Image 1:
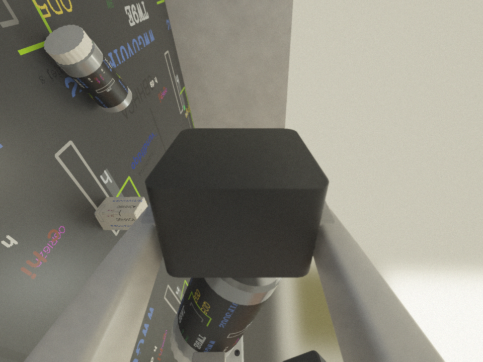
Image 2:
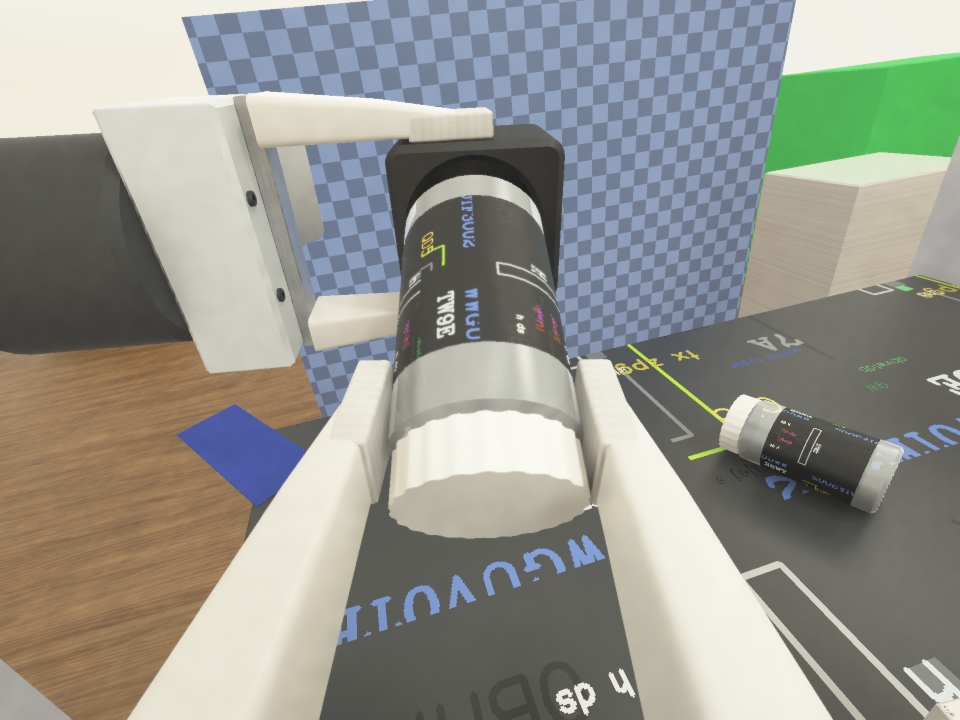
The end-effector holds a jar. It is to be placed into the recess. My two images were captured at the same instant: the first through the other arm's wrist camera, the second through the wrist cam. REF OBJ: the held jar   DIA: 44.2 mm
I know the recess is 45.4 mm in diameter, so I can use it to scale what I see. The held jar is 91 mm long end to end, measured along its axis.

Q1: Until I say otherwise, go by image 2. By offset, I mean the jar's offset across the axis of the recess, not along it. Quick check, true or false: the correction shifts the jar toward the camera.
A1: False
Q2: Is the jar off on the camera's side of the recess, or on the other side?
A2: the camera's side
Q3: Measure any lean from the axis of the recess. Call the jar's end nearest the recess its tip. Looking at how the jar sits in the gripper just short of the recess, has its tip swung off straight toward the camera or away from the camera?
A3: Its tip has swung 21° toward the camera.
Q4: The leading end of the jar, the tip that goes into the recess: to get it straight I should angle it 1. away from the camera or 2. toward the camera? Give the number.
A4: 1
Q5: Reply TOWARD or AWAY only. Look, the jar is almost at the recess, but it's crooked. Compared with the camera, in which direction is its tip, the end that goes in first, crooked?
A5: TOWARD
